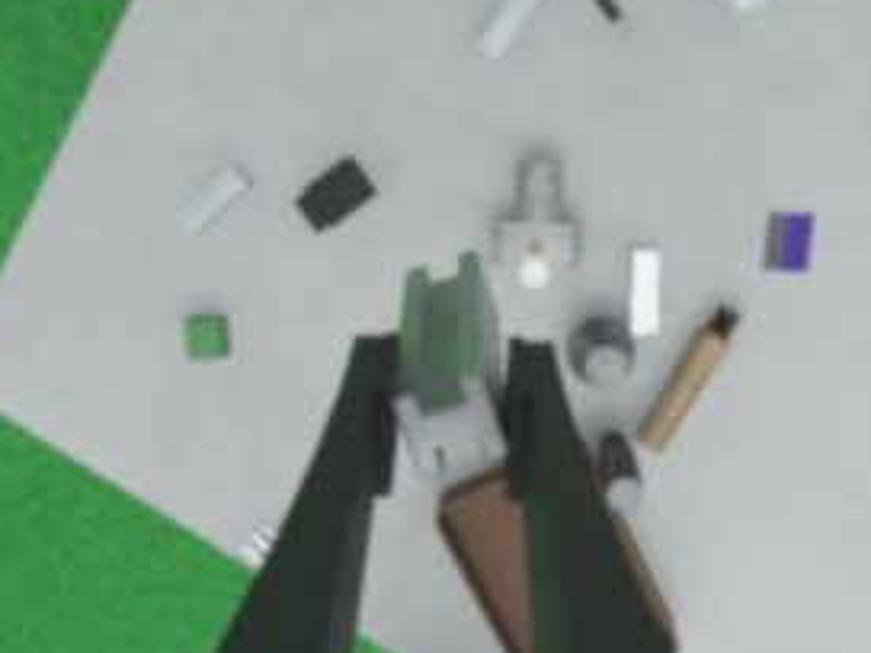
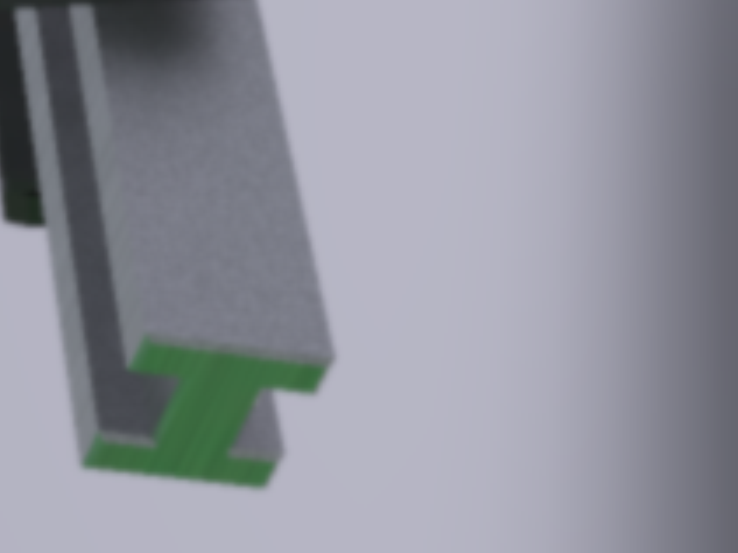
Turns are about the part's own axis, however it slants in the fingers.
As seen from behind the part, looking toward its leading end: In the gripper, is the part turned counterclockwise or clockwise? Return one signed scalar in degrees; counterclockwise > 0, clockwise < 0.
20
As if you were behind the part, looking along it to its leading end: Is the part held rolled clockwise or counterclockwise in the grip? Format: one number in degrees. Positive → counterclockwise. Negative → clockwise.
20
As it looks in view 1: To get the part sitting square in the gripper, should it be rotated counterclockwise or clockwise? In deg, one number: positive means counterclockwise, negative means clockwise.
-20
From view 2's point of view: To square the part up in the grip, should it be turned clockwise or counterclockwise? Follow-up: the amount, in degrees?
counterclockwise, 20°
